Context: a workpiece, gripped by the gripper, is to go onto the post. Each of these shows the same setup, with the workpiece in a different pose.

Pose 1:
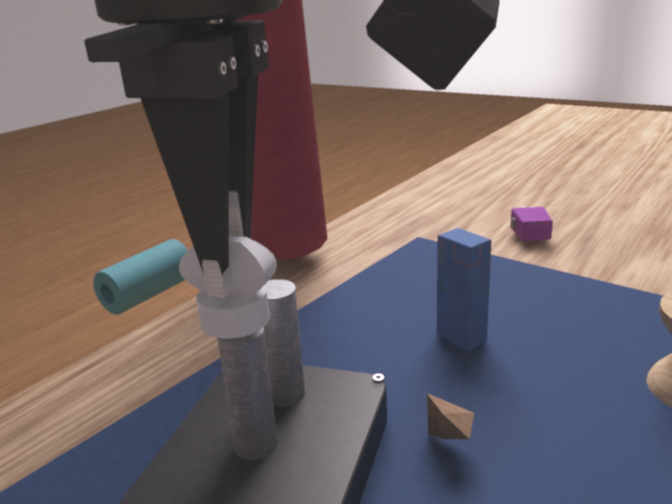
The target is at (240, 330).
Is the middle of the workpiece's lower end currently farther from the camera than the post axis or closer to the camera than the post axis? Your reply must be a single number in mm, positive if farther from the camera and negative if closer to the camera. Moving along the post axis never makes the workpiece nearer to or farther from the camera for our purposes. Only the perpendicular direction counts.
-2.8
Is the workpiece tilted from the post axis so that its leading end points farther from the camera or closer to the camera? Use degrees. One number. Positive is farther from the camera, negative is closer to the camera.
-1

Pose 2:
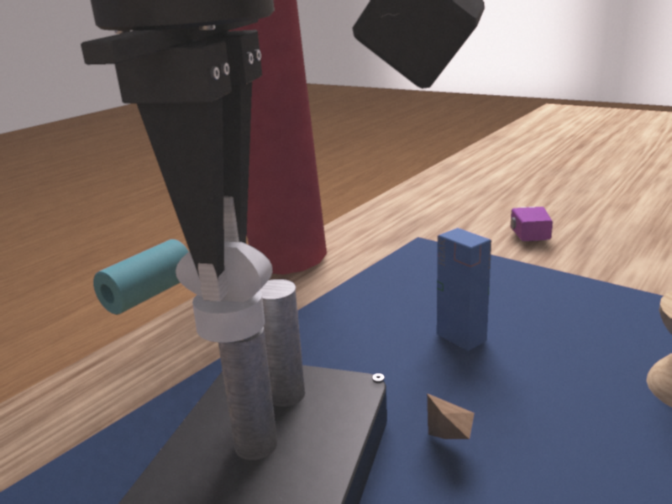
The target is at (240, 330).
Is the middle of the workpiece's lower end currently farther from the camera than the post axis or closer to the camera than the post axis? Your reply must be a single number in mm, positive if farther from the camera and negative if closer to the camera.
-0.2
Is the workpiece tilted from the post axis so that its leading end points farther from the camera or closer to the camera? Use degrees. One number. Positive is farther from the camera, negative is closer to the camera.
-2

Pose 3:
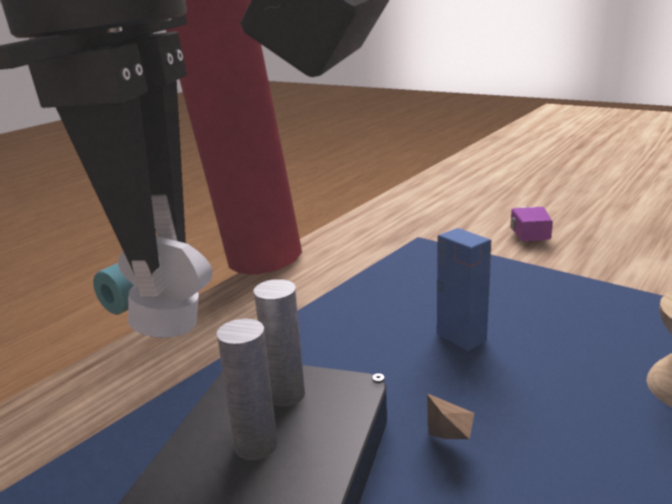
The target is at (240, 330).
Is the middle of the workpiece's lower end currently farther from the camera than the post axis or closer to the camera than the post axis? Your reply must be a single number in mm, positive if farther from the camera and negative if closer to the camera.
+14.3

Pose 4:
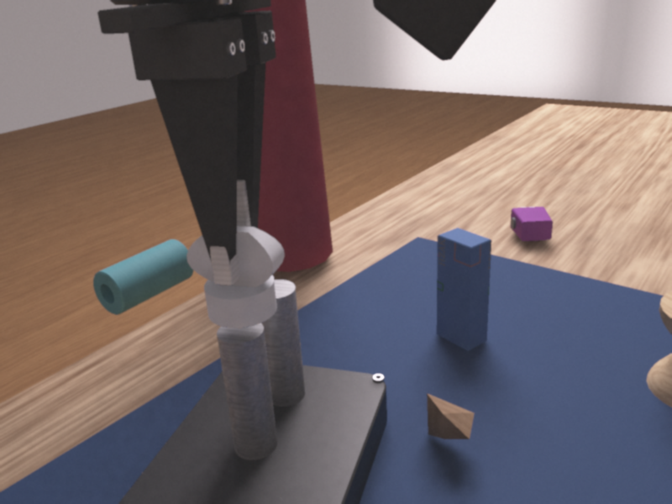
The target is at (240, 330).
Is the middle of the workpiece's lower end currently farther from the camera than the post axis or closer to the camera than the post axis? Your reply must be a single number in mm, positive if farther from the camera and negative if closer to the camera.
-1.0
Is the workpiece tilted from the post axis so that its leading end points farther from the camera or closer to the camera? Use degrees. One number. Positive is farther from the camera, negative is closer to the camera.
0

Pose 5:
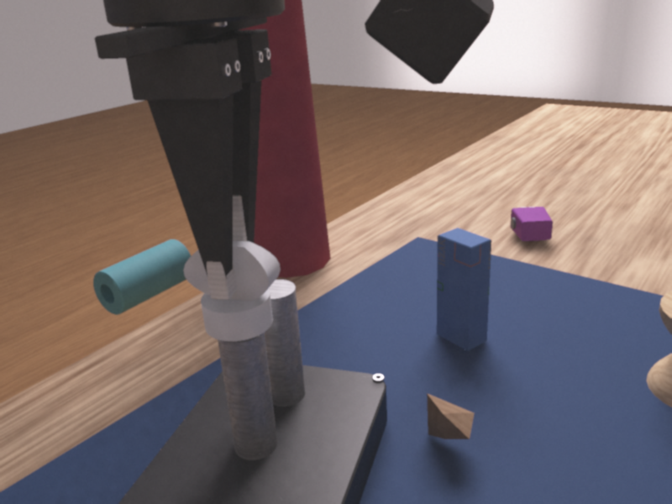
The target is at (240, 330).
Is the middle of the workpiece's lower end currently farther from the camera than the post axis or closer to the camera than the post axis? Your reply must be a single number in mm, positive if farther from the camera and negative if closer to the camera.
0.0
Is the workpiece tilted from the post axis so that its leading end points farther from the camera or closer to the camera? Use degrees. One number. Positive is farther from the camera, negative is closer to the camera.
0

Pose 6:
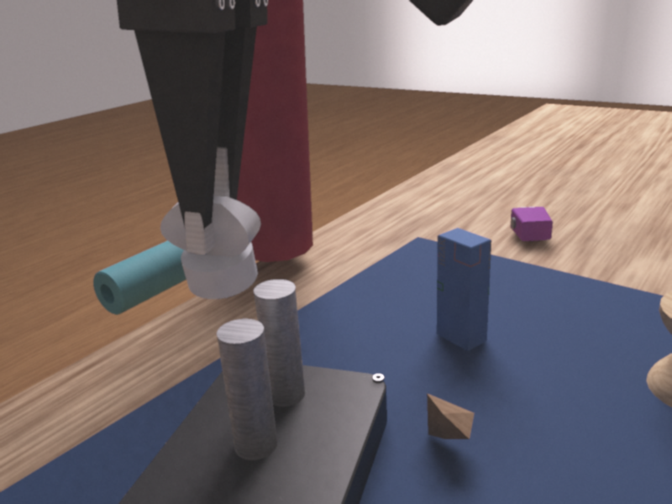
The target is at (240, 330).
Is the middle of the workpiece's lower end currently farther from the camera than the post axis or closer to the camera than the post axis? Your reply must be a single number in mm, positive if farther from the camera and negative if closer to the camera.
+2.2
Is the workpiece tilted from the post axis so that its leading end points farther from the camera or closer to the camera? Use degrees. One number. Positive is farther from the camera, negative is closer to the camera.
+8

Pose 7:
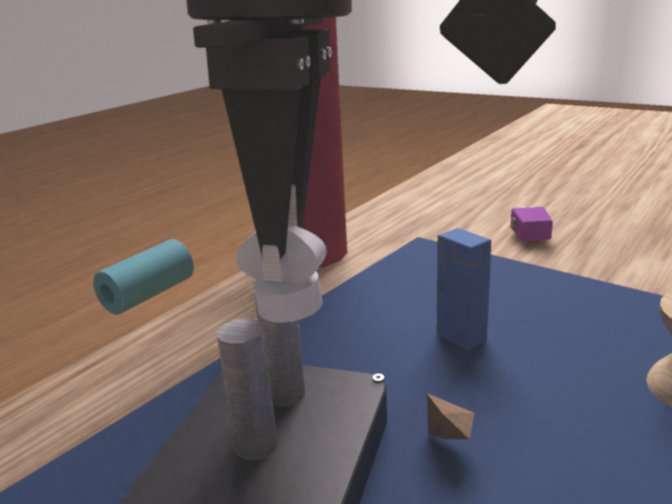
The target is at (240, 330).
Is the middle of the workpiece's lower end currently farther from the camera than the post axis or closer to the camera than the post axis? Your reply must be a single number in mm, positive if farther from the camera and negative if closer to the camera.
+11.3
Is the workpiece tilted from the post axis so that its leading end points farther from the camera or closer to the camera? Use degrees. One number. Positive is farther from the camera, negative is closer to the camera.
-2

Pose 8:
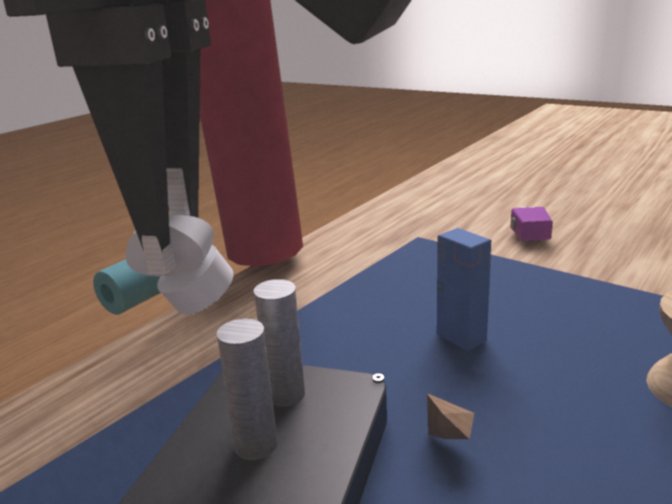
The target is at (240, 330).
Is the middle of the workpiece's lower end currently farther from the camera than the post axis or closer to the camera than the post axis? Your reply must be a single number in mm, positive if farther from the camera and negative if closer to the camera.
+8.5
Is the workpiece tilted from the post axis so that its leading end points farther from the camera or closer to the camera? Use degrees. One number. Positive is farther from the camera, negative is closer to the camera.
+5
